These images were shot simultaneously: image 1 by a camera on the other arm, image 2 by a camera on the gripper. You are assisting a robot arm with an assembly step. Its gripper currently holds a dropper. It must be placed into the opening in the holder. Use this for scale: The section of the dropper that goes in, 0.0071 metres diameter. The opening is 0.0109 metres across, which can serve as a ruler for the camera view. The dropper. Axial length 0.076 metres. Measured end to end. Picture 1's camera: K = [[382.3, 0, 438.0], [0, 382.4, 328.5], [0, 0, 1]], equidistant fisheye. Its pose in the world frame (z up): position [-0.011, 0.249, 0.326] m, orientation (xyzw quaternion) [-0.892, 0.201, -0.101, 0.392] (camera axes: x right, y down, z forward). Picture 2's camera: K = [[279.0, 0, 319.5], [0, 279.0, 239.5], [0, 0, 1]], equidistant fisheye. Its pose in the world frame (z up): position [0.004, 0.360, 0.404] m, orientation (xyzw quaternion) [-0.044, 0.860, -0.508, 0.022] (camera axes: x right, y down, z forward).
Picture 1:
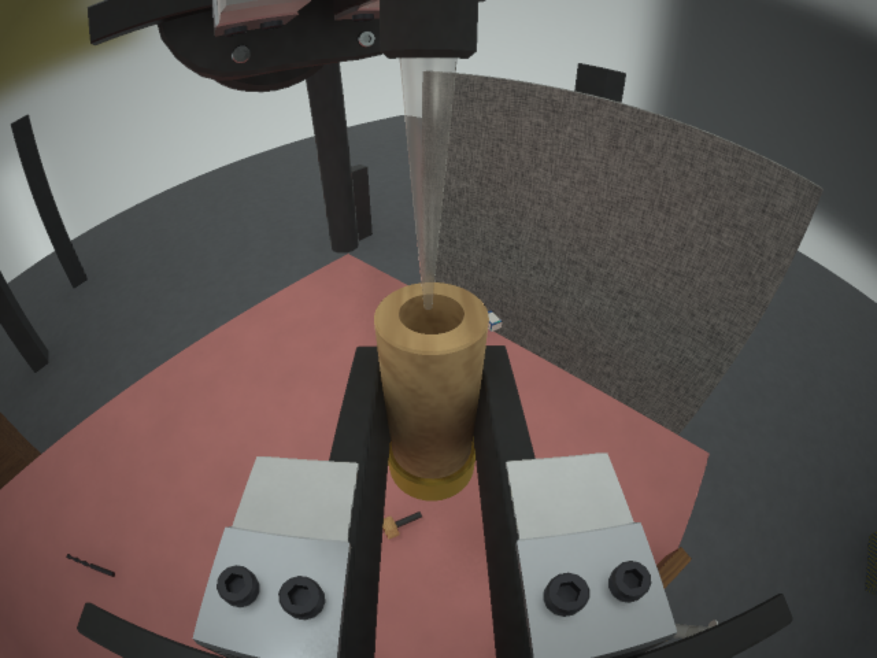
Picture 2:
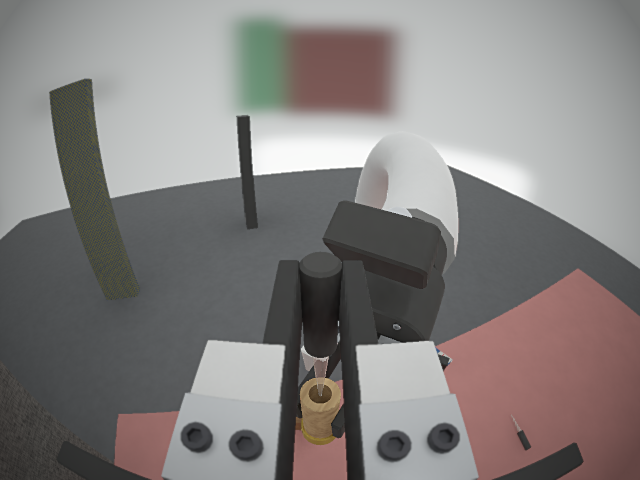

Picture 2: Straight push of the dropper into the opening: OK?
Yes. It's lined up and straight, so guide it straight in.
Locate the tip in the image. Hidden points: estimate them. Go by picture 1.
(428, 307)
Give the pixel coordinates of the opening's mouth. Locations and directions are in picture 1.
(431, 312)
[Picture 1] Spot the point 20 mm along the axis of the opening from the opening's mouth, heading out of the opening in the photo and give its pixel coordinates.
(431, 198)
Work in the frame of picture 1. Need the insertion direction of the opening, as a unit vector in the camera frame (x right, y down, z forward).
[-0.01, 0.76, 0.65]
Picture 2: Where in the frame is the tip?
(320, 395)
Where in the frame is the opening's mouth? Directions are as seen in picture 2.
(320, 393)
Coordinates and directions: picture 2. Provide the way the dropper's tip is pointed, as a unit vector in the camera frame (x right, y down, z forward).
[0.00, 0.86, 0.51]
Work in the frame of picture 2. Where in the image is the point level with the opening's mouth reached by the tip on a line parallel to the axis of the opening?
(320, 395)
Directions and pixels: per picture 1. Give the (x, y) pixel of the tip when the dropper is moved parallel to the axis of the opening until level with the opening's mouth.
(428, 309)
